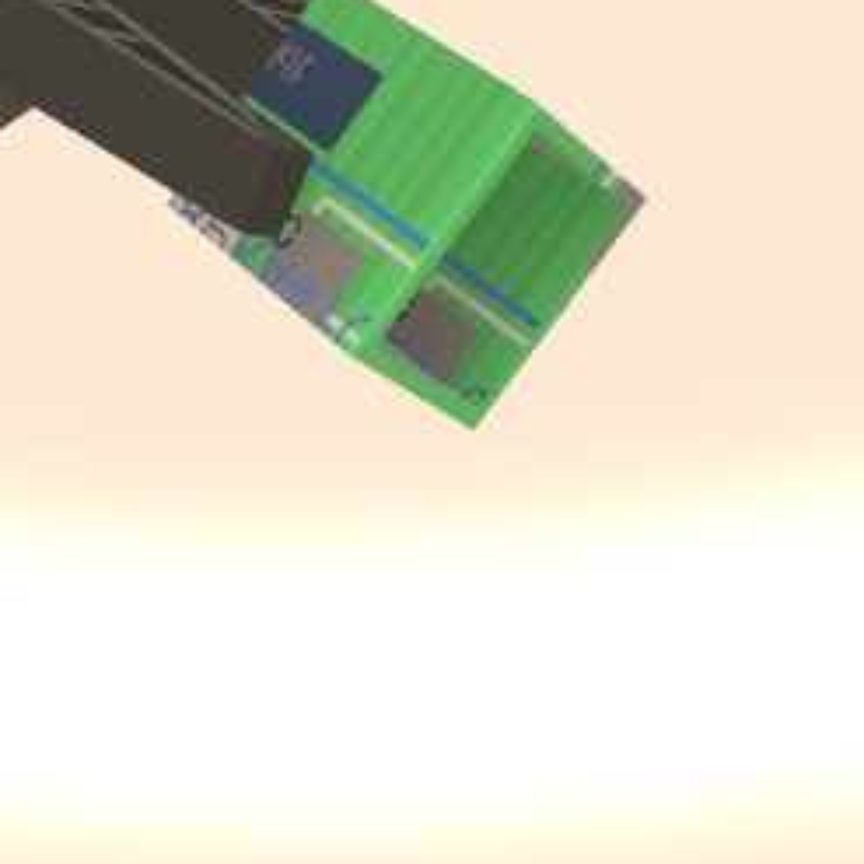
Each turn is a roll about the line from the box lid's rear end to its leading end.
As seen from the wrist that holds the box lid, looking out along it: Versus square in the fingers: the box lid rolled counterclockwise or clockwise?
Counterclockwise
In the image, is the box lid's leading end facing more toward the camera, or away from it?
Toward
